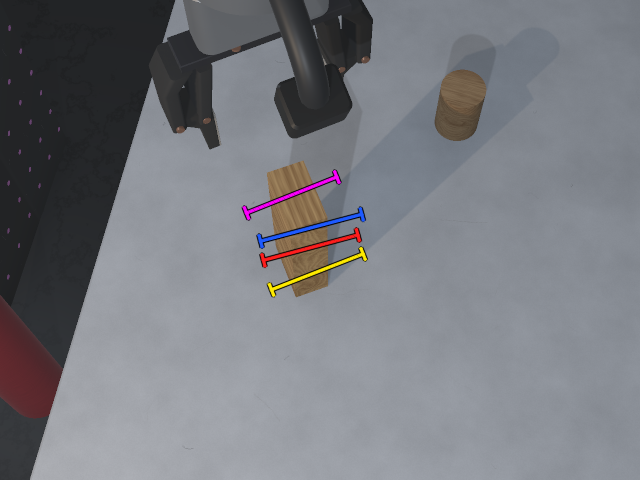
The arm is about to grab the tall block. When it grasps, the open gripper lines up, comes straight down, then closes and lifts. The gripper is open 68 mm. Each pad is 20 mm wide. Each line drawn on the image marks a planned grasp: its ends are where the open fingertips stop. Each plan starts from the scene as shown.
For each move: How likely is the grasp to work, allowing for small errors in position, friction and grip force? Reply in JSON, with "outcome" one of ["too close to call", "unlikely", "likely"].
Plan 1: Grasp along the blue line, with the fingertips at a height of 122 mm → {"outcome": "unlikely"}
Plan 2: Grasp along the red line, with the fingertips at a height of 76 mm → {"outcome": "likely"}
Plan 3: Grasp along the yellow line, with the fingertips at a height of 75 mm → {"outcome": "unlikely"}
